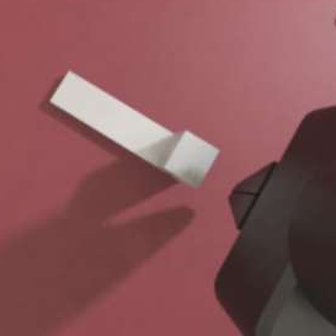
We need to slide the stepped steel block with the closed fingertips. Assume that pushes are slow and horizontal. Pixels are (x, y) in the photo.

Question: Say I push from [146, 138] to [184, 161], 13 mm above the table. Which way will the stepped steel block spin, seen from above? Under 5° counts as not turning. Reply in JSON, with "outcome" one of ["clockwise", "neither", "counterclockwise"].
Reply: {"outcome": "neither"}

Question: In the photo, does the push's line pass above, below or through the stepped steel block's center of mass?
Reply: Through it

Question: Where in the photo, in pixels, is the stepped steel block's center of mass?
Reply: [153, 141]
